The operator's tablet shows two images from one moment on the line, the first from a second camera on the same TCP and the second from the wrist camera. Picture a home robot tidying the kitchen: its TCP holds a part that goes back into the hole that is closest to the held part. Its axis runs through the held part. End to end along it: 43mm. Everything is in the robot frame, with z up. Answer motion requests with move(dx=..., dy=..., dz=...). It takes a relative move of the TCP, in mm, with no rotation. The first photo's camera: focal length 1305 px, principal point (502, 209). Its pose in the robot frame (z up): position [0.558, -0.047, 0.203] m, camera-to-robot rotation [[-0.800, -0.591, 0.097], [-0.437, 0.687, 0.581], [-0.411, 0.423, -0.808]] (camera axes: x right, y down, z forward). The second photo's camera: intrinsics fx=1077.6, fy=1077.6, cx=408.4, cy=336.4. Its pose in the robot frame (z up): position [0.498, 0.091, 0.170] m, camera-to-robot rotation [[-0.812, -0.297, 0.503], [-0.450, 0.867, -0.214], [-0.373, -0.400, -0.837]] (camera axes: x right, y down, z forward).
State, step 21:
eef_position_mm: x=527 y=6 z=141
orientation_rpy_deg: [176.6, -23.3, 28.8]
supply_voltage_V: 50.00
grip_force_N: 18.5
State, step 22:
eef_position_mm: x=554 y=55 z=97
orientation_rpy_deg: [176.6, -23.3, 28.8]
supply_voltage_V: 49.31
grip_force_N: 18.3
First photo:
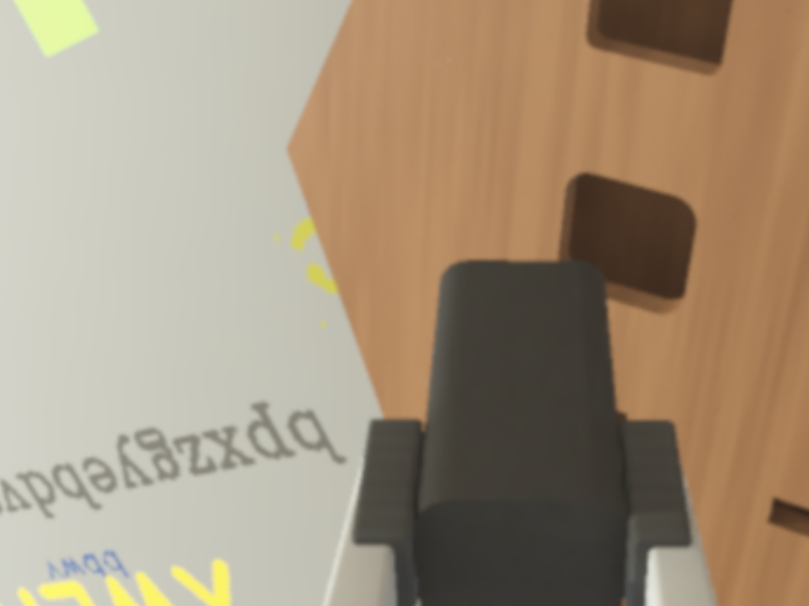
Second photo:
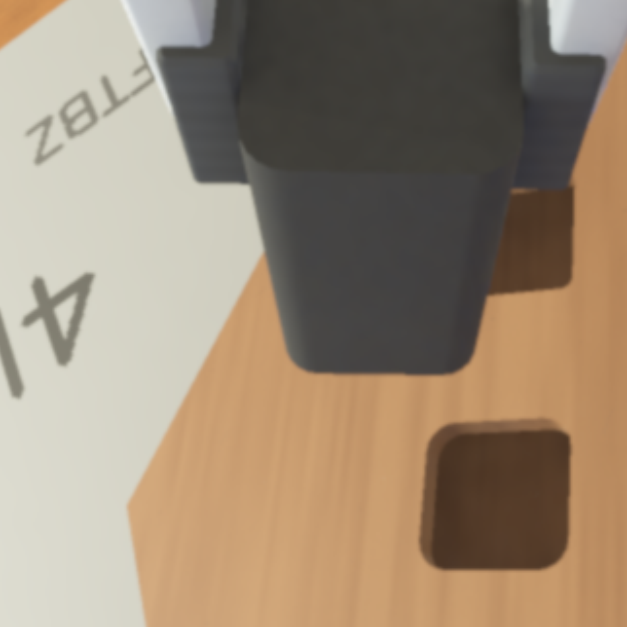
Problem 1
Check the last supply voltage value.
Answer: 49.31 V
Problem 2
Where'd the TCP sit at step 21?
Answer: x=527 y=6 z=141
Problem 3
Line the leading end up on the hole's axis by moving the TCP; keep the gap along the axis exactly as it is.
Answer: move(dx=-4, dy=10, dz=0)
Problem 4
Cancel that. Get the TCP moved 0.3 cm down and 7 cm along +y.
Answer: move(dx=0, dy=70, dz=-3)
